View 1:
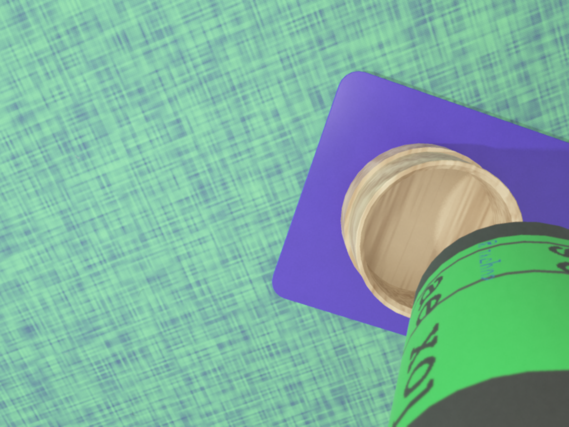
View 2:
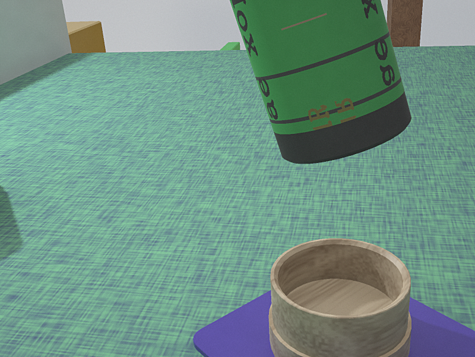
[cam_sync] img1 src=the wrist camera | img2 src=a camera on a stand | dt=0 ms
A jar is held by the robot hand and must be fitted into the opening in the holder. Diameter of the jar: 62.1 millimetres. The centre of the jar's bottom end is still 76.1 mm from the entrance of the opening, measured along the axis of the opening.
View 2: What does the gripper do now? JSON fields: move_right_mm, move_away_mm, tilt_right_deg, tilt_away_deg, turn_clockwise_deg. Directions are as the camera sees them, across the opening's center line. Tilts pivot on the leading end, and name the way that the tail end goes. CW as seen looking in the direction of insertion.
{"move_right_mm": -2.1, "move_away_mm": 0.7, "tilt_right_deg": 17, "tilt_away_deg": -6, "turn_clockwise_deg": 0}
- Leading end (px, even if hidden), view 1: [520, 321]
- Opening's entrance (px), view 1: [440, 244]
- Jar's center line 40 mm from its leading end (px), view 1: [538, 399]
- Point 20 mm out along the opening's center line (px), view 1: [454, 259]
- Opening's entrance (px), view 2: [339, 273]
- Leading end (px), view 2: [345, 139]
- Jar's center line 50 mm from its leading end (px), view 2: [314, 35]
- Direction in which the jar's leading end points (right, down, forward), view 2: [0.33, 0.91, 0.25]
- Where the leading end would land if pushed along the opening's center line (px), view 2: [343, 274]
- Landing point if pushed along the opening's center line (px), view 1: [445, 243]
